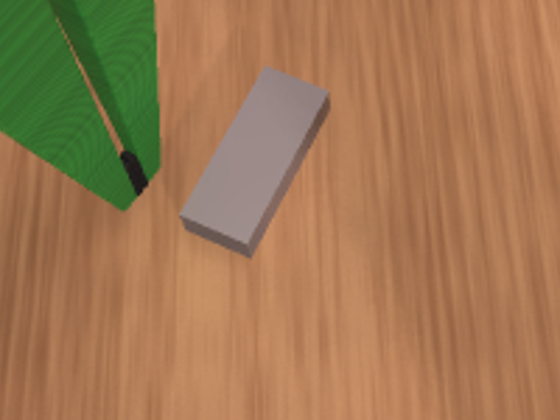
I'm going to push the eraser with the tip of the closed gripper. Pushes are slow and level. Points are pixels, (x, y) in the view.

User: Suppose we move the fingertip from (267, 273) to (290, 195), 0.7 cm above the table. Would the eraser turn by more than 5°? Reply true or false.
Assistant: false
